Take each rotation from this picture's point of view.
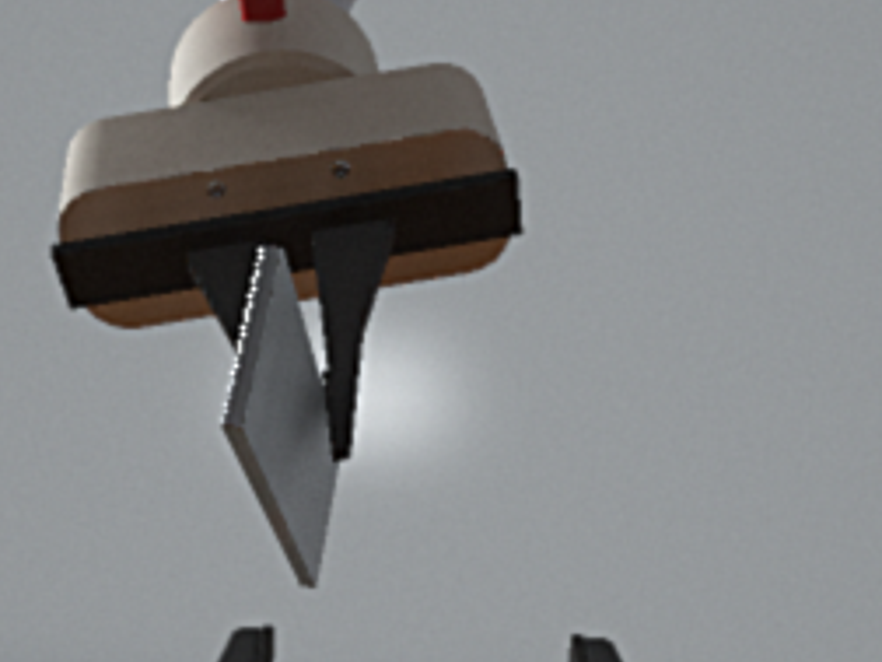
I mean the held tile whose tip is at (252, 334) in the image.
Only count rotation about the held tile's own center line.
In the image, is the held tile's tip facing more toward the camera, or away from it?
toward

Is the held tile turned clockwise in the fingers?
yes

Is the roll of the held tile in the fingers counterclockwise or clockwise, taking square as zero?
clockwise
